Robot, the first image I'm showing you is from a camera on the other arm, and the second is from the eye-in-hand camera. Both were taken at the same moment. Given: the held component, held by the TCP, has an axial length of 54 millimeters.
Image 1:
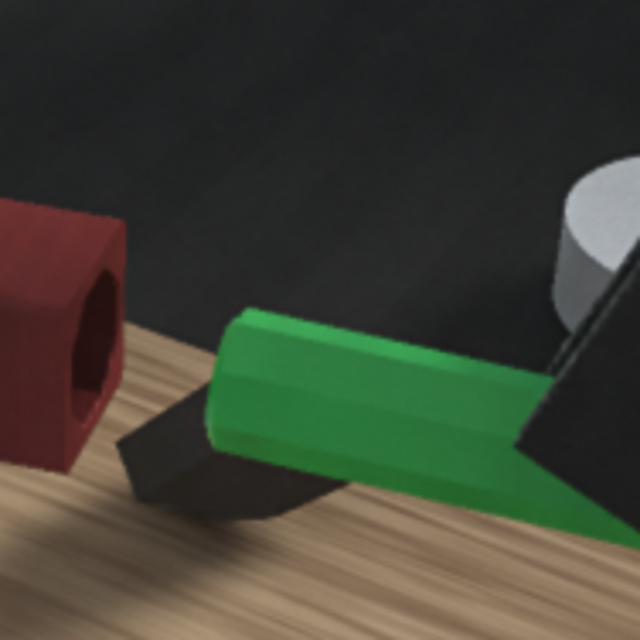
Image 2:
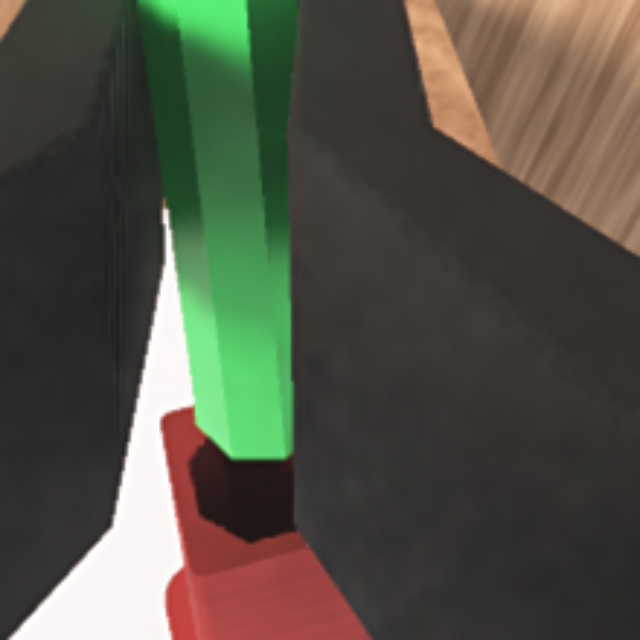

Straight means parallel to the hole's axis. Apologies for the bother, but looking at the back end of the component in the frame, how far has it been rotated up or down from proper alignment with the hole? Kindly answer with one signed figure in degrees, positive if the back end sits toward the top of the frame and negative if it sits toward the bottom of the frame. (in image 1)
-2°
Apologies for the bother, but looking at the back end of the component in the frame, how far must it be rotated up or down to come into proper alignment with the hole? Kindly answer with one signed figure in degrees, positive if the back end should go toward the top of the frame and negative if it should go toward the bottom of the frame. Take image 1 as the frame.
+2°
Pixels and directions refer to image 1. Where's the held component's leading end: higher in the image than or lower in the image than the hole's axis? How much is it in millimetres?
0.3 mm lower
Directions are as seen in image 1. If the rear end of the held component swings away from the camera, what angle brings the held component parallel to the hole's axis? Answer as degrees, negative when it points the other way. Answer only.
-1
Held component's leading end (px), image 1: (222, 376)
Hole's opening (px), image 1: (95, 347)
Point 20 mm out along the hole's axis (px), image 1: (406, 406)
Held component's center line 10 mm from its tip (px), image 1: (378, 413)
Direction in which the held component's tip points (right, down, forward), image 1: [-0.96, -0.24, 0.14]
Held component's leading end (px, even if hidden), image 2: (262, 404)
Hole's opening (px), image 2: (261, 470)
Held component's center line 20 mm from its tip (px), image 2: (243, 216)
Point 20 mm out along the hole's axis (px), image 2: (245, 311)
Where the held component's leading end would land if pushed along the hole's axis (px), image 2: (268, 467)
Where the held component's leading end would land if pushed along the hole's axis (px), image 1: (92, 352)
